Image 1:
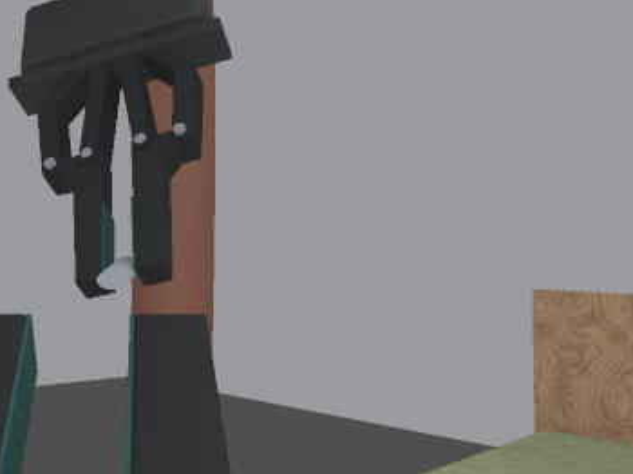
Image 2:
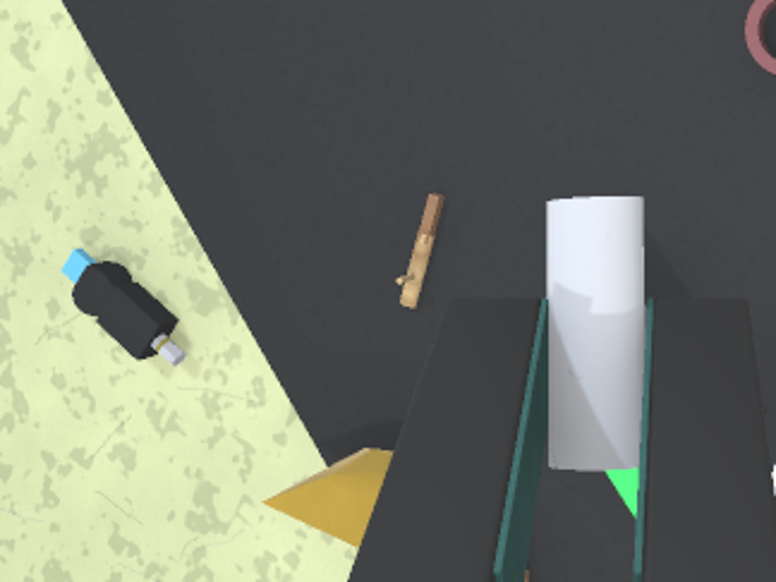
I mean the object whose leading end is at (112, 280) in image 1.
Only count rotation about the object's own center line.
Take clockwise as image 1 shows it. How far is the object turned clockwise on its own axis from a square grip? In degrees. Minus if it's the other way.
15
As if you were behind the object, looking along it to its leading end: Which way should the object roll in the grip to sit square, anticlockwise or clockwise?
clockwise
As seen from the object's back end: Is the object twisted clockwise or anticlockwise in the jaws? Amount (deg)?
15° anticlockwise
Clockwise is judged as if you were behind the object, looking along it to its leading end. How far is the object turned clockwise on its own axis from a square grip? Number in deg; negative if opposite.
-15
